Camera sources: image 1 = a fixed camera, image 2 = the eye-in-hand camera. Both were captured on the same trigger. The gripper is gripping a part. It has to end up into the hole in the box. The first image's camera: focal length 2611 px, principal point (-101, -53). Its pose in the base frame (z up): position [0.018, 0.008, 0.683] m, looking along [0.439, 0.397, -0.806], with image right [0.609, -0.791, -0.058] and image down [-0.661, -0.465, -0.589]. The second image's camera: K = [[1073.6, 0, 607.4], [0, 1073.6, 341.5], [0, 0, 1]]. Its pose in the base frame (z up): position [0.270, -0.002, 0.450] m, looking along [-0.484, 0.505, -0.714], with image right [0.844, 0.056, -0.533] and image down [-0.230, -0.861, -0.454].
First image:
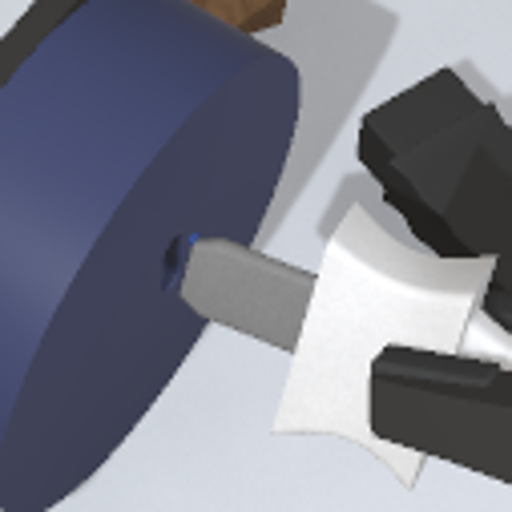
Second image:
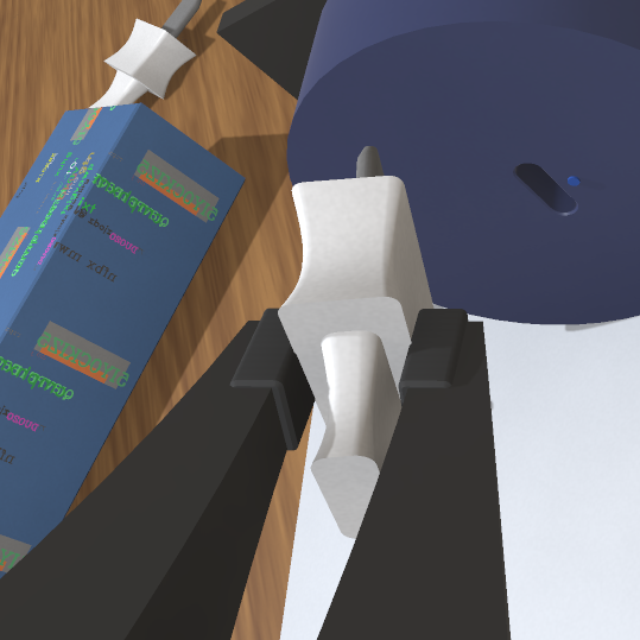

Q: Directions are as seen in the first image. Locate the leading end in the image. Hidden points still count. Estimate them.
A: (188, 267)

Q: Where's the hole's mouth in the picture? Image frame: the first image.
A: (172, 263)

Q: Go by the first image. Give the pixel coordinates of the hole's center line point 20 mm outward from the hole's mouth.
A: (287, 334)

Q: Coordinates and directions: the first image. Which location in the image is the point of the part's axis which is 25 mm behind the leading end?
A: (361, 337)

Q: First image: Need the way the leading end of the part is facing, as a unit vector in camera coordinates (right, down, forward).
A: [-0.89, -0.33, 0.32]

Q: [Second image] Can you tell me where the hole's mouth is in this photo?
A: (546, 190)

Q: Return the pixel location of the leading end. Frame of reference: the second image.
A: (374, 168)

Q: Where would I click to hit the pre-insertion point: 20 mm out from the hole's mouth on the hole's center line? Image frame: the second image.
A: (535, 291)

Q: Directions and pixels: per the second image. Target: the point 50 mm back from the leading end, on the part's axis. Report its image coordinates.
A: (359, 461)

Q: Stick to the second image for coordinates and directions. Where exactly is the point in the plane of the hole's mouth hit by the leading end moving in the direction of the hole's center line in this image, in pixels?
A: (385, 118)

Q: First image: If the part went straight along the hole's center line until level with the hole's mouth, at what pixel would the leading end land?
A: (129, 231)

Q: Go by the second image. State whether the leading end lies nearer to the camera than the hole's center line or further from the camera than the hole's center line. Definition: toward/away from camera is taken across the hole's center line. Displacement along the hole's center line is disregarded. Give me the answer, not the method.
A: nearer

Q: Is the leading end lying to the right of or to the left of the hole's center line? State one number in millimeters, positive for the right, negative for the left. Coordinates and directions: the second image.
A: -27

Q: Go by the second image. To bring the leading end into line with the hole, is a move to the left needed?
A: no

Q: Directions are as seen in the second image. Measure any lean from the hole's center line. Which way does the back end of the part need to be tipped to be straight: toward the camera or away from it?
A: The back end needs to be tipped away from the camera.

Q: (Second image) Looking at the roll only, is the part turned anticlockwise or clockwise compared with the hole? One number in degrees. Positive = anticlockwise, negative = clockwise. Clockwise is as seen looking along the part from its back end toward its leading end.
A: -31

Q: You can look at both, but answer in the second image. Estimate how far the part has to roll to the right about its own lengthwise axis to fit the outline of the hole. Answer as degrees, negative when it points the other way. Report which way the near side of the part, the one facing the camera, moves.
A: -31

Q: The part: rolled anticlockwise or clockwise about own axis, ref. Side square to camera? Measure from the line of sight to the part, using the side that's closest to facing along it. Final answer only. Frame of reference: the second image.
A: anticlockwise

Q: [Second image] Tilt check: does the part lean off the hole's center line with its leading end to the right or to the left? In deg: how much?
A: left, 7°

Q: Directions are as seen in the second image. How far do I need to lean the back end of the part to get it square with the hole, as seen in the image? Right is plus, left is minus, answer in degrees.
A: -7°
